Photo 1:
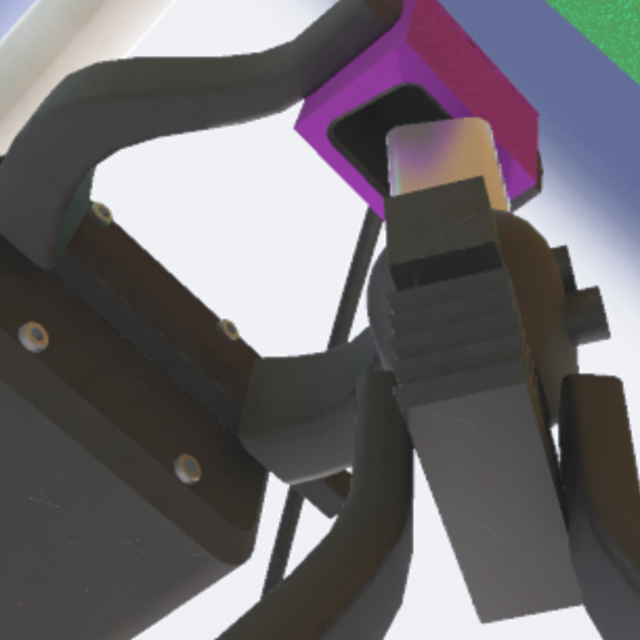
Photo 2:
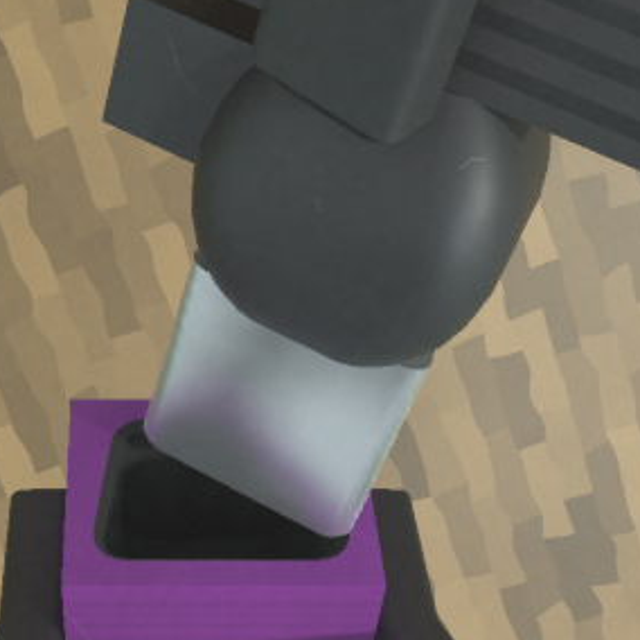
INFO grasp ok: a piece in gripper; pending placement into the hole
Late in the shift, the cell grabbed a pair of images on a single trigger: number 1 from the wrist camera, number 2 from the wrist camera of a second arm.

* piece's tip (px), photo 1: [450, 173]
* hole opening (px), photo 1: [414, 155]
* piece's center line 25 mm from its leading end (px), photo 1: [467, 287]
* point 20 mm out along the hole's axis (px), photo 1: [399, 228]
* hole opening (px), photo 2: [218, 486]
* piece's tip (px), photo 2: [266, 445]
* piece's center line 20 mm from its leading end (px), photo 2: [325, 292]
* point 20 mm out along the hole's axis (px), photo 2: [228, 341]
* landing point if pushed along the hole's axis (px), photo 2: [264, 460]
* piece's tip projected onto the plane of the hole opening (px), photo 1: [451, 166]

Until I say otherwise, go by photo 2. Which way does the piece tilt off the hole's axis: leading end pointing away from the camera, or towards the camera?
towards

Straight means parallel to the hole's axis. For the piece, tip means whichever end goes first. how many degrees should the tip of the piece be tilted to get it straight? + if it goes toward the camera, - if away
-4°

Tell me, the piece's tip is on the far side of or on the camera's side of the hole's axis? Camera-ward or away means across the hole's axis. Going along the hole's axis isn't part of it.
far side

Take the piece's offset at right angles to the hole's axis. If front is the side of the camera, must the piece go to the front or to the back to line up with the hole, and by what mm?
To the front, 3.8 mm.

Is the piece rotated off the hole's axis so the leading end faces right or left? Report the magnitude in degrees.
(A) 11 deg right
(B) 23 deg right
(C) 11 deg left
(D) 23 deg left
C

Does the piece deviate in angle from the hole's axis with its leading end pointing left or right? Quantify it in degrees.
11 deg left

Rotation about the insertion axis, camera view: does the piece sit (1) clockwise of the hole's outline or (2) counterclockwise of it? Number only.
1

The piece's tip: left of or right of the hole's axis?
right

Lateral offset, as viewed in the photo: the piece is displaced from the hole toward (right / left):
Right

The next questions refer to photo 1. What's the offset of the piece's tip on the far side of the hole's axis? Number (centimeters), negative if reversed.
0.06

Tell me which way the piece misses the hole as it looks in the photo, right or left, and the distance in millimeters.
Right, 5.7 millimeters

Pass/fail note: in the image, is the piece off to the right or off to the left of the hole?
Off to the right
